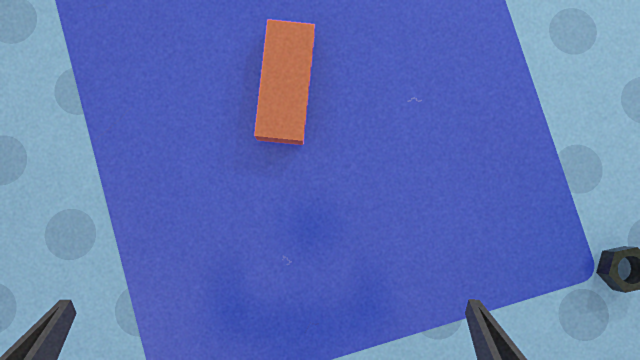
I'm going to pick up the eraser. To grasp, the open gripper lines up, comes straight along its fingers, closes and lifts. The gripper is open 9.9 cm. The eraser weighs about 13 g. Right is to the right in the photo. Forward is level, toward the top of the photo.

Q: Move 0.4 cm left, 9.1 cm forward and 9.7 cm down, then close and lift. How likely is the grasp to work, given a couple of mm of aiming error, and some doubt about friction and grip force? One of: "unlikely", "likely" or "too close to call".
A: too close to call
